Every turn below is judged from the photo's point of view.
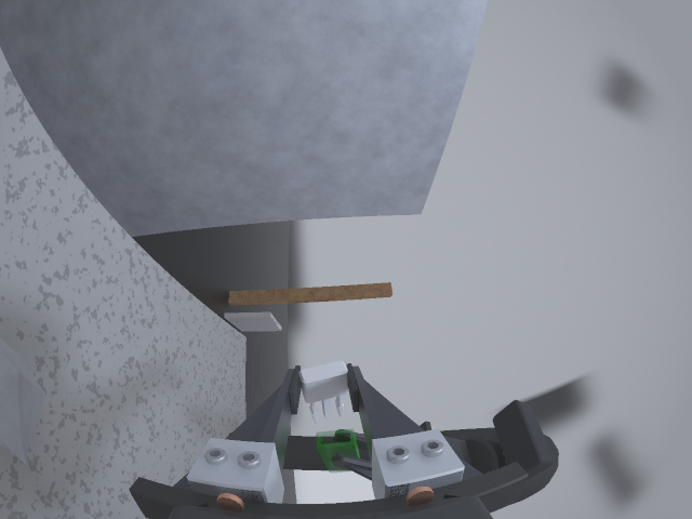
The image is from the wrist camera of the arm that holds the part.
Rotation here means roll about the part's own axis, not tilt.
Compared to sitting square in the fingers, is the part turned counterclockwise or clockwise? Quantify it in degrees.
Counterclockwise, 15 deg
